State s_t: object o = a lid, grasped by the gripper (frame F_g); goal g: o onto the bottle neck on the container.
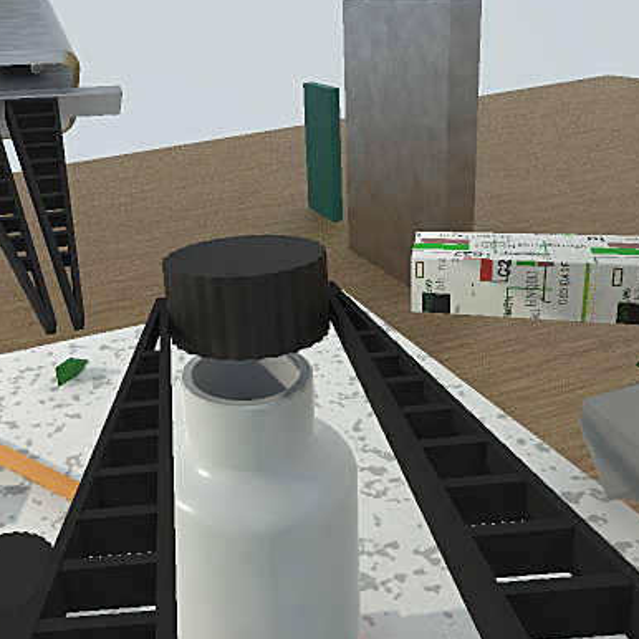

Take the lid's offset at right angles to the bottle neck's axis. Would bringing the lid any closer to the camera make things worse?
Yes
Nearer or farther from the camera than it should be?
nearer
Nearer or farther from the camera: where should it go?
farther
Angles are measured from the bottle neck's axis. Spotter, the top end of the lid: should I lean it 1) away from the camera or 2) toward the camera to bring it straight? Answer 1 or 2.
2
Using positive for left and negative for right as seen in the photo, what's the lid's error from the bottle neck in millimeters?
-1.8 mm
